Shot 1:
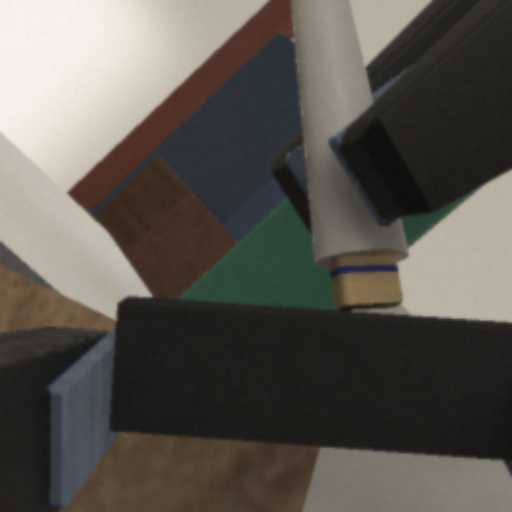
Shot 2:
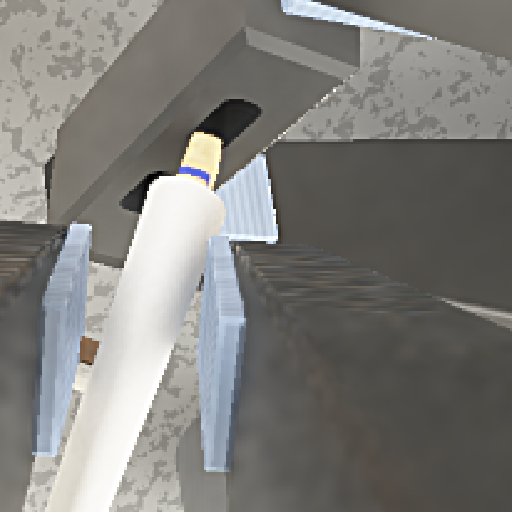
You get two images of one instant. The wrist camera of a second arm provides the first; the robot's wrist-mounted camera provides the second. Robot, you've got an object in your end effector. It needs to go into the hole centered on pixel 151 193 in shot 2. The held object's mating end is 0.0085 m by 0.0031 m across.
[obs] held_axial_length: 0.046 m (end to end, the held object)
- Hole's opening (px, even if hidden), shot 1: (270,307)
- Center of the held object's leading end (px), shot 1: (370,306)
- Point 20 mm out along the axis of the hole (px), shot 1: (281,143)
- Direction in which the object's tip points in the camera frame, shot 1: [0.14, 0.98, -0.16]
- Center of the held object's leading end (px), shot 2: (206,151)
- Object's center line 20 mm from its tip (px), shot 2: (141,331)
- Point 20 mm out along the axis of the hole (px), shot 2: (137,362)
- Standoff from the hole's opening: 0.9 mm
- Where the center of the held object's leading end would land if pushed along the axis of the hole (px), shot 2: (206,144)
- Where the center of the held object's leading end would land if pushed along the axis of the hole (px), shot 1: (369,314)
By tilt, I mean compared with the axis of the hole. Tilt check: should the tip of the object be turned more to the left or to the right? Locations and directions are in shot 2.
left
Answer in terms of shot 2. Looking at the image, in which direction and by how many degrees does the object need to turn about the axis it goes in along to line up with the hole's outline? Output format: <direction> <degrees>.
clockwise 24
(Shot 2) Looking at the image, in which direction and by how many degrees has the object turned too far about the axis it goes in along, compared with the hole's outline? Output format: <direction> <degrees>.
counterclockwise 24
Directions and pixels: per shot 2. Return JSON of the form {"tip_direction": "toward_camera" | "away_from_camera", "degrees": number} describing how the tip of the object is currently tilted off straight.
{"tip_direction": "toward_camera", "degrees": 7}
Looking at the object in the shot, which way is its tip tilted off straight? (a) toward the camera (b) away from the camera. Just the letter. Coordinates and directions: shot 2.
a
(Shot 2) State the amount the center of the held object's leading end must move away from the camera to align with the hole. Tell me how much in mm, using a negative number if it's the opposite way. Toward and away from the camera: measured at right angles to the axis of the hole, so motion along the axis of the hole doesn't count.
10.9
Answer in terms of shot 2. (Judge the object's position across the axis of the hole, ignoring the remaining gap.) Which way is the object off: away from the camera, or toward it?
toward
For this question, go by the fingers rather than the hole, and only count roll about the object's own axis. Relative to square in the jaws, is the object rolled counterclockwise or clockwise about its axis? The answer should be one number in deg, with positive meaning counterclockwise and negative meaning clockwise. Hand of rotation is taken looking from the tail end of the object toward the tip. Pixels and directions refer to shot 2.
1
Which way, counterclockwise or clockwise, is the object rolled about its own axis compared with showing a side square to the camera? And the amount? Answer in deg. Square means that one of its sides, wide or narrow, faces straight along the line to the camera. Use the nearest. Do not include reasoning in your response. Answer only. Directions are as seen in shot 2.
5 deg counterclockwise
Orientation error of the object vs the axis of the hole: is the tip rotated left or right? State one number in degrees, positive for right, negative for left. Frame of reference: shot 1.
13
